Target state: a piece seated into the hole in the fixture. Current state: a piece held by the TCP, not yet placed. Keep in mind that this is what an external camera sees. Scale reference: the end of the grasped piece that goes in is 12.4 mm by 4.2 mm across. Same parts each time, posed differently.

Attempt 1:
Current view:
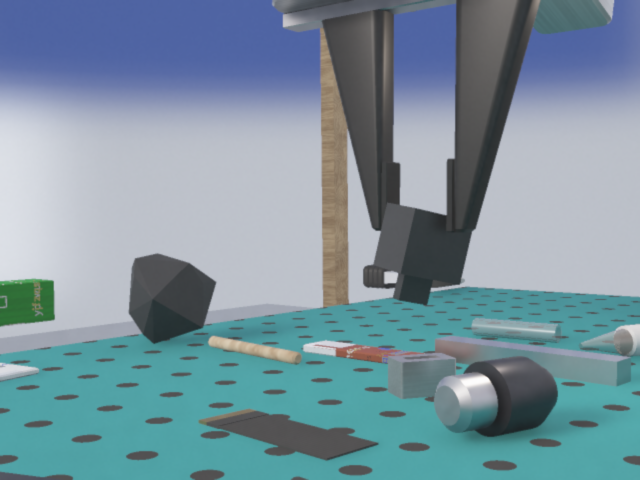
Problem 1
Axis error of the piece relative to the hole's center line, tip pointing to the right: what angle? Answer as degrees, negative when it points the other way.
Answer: -13

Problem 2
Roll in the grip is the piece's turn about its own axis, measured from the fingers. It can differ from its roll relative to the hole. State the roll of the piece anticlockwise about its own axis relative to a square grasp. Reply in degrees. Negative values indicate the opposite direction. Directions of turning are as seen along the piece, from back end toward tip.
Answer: -24
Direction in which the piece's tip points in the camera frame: [-0.22, 0.98, 0.04]

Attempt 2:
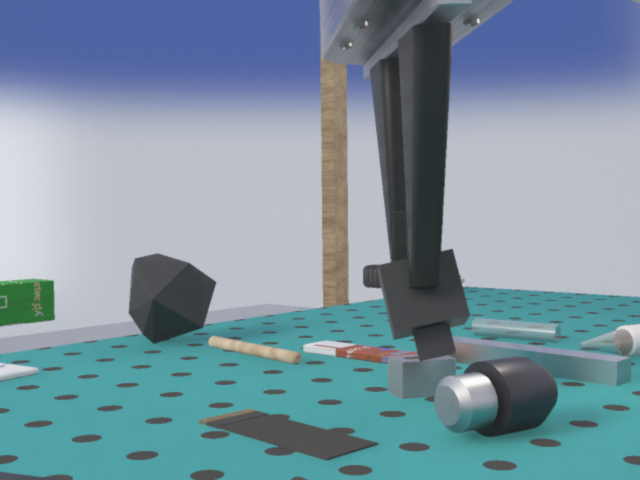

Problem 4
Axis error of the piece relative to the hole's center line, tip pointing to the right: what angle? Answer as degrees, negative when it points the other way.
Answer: 13

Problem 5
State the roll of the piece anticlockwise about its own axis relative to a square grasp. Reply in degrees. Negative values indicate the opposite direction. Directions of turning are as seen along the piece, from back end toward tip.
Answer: -7
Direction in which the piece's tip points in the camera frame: [0.20, 0.94, -0.27]

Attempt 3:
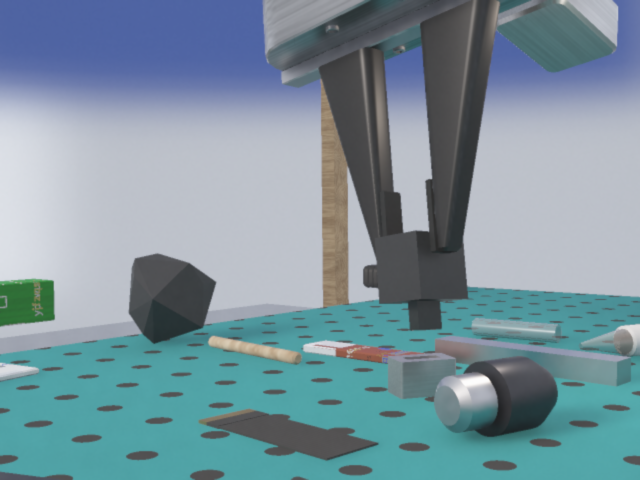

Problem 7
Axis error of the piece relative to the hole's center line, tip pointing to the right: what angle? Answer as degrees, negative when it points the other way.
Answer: 4

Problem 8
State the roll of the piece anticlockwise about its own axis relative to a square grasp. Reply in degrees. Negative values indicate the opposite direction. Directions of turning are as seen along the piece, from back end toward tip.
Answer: 0
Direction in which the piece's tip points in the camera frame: [0.06, 0.99, -0.14]

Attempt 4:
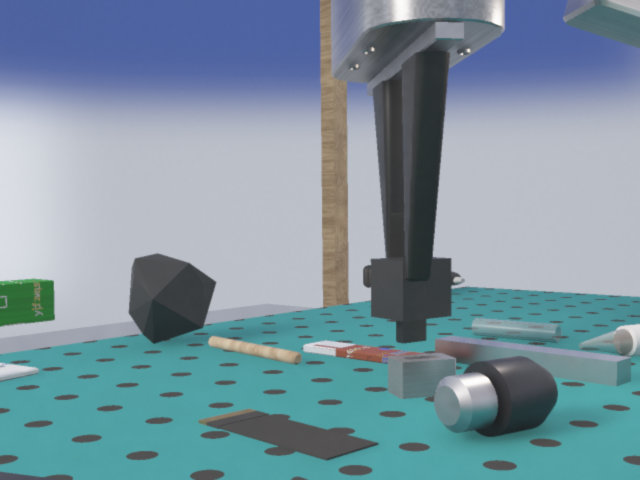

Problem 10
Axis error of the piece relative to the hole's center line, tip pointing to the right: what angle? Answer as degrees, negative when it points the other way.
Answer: 0

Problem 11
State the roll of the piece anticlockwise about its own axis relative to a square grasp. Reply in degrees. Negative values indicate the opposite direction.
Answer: 29
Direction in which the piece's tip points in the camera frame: [0.01, 1.00, 0.03]

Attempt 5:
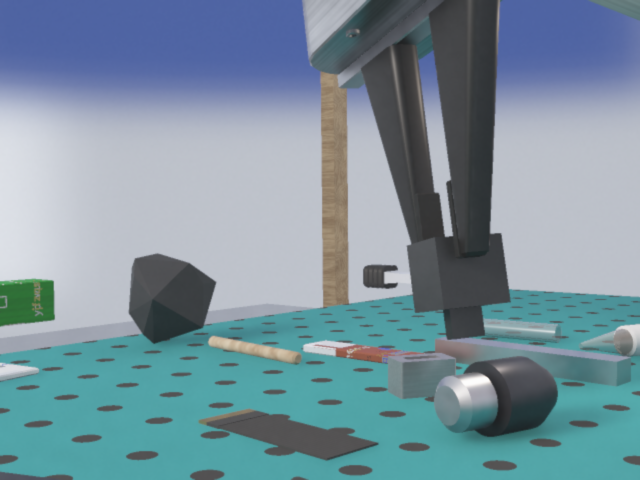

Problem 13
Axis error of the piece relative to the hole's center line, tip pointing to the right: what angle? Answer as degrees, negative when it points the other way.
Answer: 7

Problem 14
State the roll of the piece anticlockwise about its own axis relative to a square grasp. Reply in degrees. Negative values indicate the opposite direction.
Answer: 0
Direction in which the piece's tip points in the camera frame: [0.11, 0.99, -0.11]

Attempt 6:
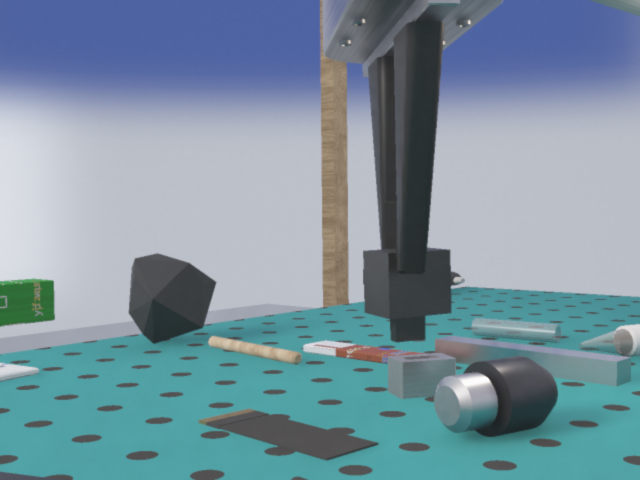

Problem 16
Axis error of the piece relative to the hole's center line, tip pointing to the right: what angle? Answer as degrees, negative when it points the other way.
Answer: 1

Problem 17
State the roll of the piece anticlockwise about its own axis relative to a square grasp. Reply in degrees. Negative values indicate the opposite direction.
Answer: 18
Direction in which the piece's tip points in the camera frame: [0.03, 1.00, 0.05]

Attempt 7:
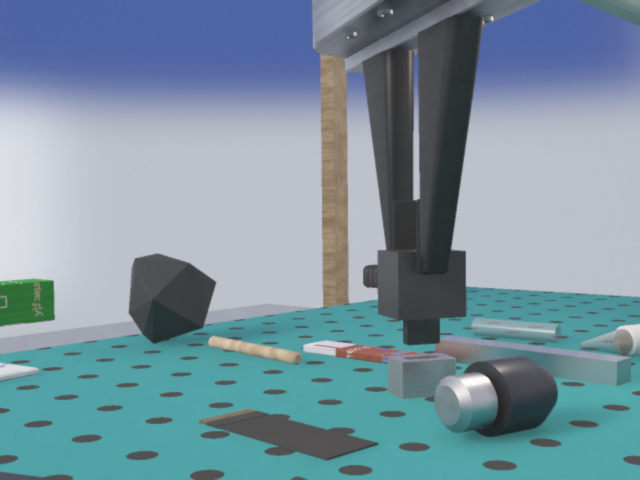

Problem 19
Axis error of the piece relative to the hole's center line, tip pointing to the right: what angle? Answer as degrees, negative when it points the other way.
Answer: 0

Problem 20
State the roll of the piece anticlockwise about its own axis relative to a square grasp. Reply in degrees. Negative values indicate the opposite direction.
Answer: 0
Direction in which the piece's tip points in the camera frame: [0.01, 1.00, 0.03]

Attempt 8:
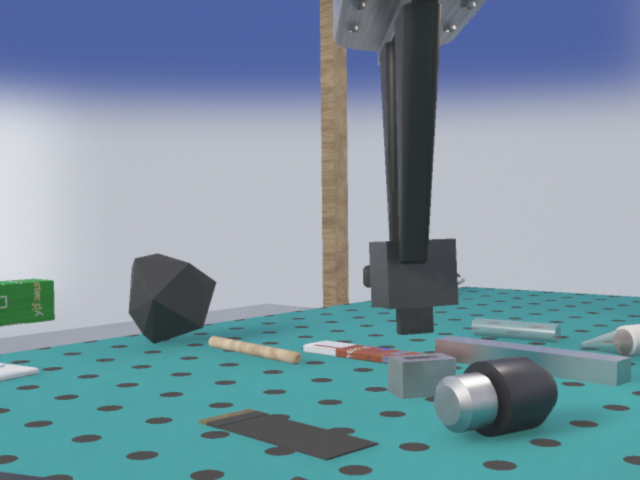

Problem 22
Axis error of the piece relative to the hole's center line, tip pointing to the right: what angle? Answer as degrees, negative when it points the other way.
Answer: 2

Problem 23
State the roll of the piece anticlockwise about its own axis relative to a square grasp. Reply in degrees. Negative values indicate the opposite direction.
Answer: 14
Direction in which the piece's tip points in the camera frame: [0.04, 1.00, 0.00]
